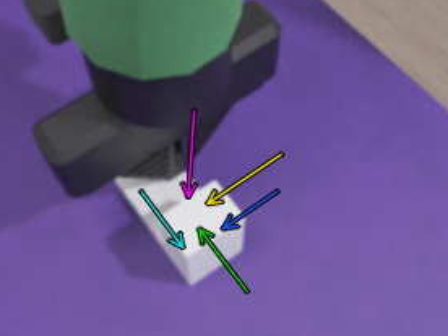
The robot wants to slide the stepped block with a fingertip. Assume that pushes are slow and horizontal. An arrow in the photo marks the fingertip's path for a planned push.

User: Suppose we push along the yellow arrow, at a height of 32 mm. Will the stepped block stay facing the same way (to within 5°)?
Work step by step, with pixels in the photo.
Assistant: The push goes from (281, 154) to (207, 203).
In the photo, it goes mostly left.
The center of mass is at (190, 223). Projected to the push's height, it's at (189, 214).
The push's line passes through the center of mass.
Pushing left, through the center of mass, slides it with almost no turn.
Answer: Yes
